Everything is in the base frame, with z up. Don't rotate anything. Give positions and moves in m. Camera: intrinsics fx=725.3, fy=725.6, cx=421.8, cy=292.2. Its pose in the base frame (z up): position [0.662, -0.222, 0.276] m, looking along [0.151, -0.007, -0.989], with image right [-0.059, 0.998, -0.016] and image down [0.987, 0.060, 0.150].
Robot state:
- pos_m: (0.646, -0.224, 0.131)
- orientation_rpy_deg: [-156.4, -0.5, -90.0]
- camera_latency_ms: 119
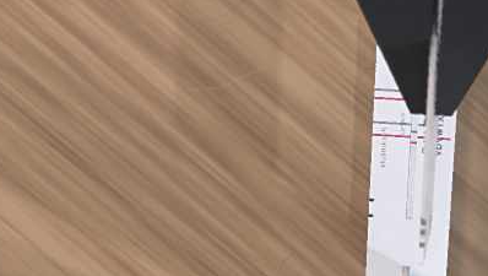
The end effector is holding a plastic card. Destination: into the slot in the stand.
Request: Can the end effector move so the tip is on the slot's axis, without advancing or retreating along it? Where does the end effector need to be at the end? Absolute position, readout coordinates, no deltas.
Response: (0.645, -0.231, 0.131)

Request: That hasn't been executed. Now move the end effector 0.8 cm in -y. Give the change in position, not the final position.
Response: (0.000, -0.008, 0.000)
